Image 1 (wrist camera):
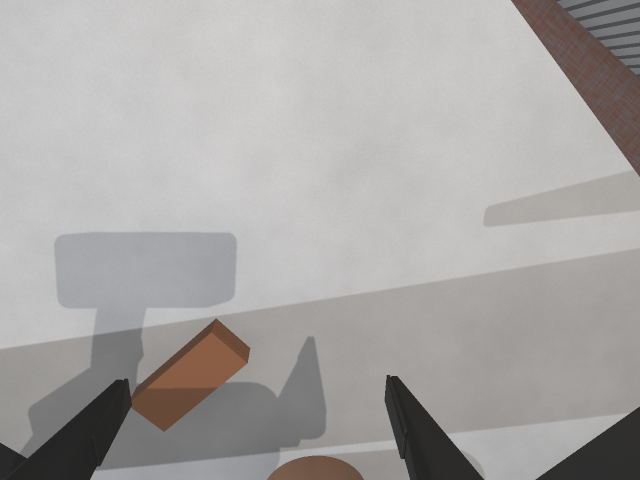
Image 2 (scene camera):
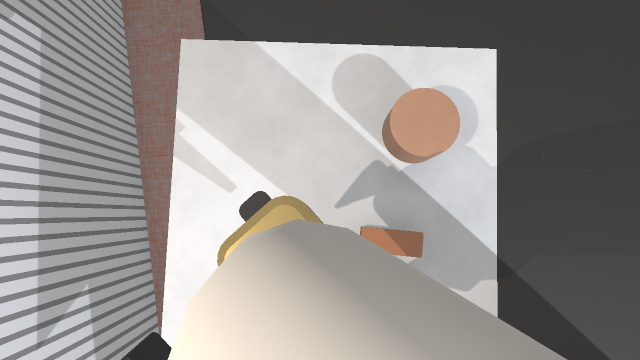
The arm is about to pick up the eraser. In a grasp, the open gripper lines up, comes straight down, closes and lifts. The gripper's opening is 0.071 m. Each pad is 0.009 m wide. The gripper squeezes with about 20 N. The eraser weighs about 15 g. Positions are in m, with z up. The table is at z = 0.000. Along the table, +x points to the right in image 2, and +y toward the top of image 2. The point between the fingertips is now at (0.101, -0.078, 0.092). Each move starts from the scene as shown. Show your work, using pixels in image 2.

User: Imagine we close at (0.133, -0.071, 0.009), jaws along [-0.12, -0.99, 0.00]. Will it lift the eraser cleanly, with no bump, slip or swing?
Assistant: Open fingertips: (344, 278) and (352, 205)
Their height above the table: 0.009 m
Way in: clear.
Between the pads: nothing. They close 0.006 m to the side of it.
Answer: No

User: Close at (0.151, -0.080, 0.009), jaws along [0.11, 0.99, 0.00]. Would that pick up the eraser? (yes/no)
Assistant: Open fingertips: (362, 288) and (370, 215)
Their height above the table: 0.009 m
Way in: clear.
The fingers overlap it by 0.004 m from their tips.
Width at the pads: 0.025 m
Once gripped, the pads press on it about 5° from head-on.
Weight: about 15 g
Center of mass: (390, 241), 0.023 m horizontally from the middle of where it's gripped
The pads can hold that.
Answer: yes
